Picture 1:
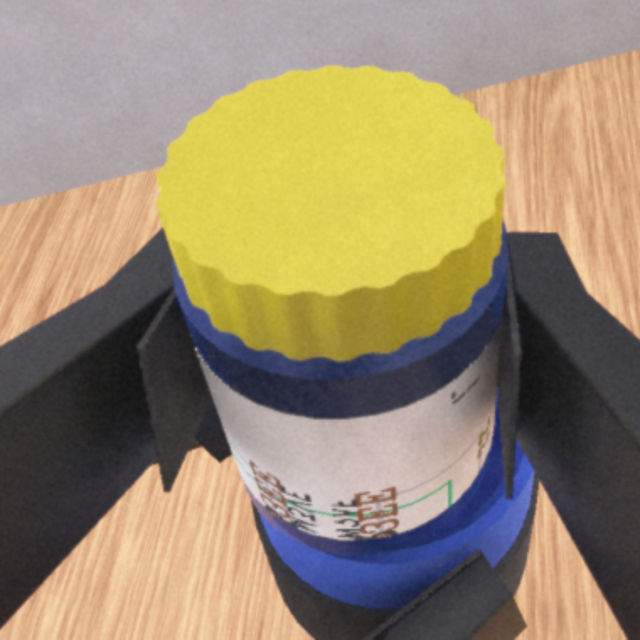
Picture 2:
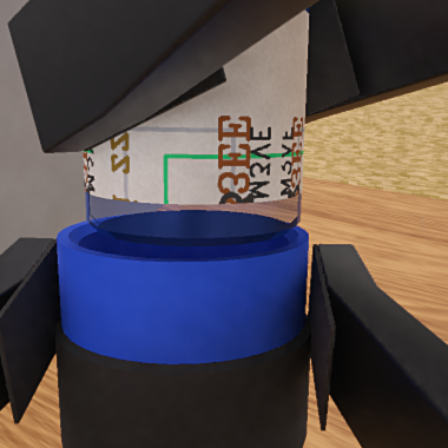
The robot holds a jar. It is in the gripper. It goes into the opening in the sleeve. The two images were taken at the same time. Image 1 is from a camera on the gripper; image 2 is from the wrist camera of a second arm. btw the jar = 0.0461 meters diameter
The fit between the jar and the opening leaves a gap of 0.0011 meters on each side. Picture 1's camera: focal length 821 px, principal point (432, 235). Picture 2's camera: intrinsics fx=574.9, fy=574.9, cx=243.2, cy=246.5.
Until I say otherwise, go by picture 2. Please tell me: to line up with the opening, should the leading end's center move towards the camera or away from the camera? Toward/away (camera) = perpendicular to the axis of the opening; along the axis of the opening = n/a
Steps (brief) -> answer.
Picture 2: leading end at (195, 225), opening at (185, 231)
Picture 1: leading end at (366, 437), opening at (390, 416)
Let g be the gap along the axis, d the offset away from picture 2's camera, and s the offset to the right in picture 2
s ≈ 2.1 mm
In picture 2 it looks 1.4 mm out along the axis: 0.98 g + 0.2 d = 1.4
In picture 1 it looks -4.8 mm across the axis (right is positive): 0.83 d + 0.55 s = -4.8
Solving: g = 2.9 mm, d = -7.2 mm
Final answer: Away
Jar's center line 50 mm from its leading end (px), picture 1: (343, 250)
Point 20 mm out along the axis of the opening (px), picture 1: (385, 353)
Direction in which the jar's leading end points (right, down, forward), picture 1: [0.01, 0.70, 0.71]
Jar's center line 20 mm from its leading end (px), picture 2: (195, 132)
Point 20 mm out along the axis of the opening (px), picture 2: (185, 144)
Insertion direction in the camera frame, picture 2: [-0.02, 0.97, 0.22]
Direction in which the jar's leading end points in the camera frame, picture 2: [-0.02, 0.97, 0.22]
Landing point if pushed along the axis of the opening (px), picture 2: (195, 238)
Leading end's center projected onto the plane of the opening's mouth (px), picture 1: (367, 445)
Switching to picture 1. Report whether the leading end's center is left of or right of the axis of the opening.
Left
